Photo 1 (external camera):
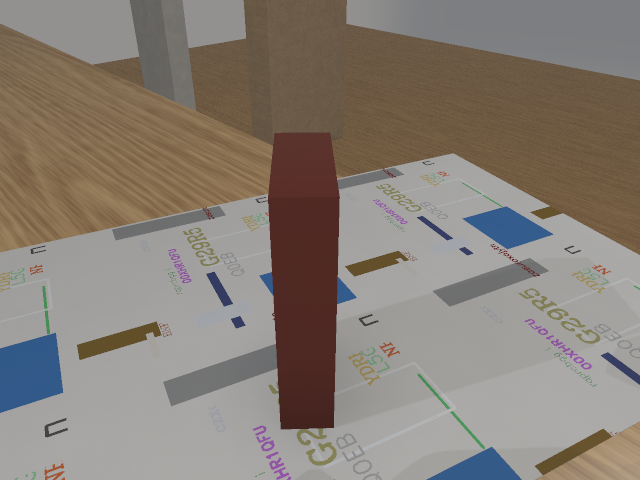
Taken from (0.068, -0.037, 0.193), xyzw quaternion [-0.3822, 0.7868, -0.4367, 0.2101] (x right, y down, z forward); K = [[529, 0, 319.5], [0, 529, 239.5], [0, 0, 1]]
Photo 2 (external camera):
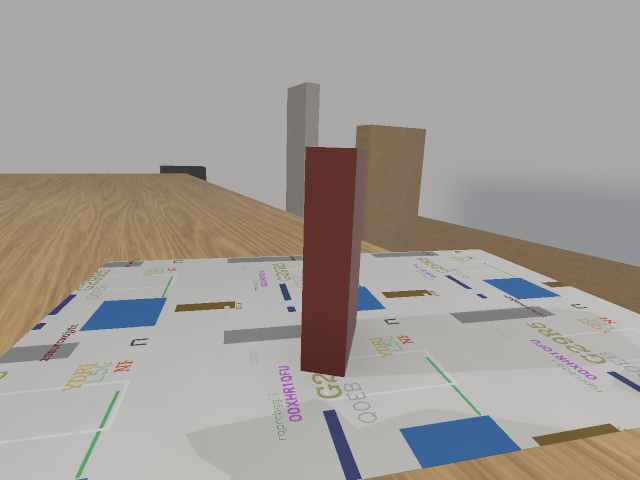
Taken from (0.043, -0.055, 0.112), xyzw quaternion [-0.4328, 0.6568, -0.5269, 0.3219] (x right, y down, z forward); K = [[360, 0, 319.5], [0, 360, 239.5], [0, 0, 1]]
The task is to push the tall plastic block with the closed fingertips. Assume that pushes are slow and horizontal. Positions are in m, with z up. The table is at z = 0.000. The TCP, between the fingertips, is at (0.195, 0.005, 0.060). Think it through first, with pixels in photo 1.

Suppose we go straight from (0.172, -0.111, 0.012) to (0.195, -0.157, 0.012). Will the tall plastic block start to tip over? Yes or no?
Center of mass: (304, 284)
Path: (300, 462) to (352, 374)
The push is 0.012 m up, and the edge of the base is 0.029 m past the center of mass.
Tipping takes table friction over about 2.4, and most tables have less.
Answer: No
